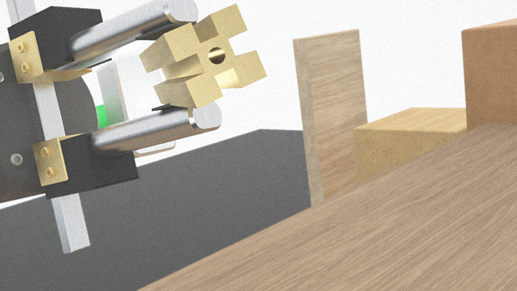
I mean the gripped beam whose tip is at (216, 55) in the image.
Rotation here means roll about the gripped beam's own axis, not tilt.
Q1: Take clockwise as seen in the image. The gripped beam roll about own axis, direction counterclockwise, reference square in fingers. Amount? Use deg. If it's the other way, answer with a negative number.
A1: 13
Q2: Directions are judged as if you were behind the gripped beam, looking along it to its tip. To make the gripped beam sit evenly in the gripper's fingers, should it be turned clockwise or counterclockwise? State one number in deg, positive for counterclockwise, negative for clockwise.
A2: 13
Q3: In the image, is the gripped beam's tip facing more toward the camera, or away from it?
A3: Toward
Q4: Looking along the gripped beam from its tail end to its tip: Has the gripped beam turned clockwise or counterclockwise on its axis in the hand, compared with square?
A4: Clockwise
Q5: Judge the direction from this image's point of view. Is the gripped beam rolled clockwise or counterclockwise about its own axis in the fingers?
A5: Counterclockwise
